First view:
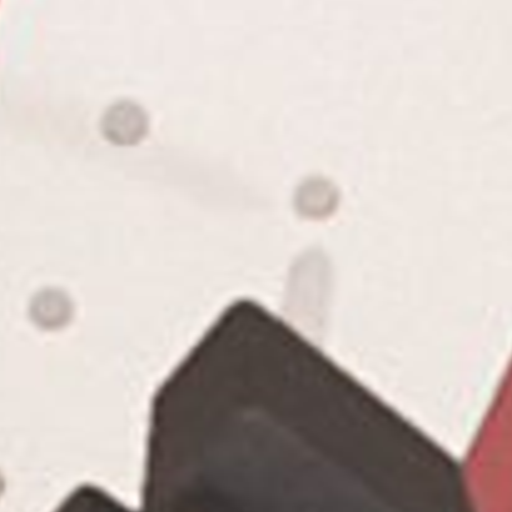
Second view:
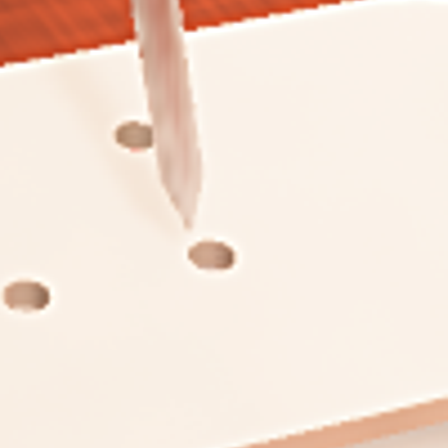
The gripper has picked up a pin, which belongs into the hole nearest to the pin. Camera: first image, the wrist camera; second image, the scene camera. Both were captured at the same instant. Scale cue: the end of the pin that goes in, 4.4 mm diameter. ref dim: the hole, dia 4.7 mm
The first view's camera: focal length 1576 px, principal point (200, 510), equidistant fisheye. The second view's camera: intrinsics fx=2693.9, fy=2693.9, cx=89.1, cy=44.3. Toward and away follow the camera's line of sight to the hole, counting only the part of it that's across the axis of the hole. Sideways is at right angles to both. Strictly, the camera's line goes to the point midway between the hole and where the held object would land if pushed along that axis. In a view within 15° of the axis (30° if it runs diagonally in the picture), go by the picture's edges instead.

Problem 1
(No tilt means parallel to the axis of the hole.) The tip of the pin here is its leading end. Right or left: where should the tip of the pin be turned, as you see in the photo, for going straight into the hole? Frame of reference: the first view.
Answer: left

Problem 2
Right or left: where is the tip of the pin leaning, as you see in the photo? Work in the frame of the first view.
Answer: right

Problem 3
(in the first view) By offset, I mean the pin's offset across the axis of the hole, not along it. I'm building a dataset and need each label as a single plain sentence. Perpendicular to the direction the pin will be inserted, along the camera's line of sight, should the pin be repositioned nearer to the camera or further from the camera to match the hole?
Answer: It should be repositioned nearer to the camera.

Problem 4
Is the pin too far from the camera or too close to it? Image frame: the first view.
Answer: Too far from the camera, by 2.8 mm.

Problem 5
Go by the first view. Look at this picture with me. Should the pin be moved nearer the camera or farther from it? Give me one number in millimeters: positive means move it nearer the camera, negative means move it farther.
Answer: +2.8 mm

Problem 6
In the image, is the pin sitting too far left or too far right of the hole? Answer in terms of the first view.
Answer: Left

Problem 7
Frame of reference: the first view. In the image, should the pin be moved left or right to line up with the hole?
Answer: Right
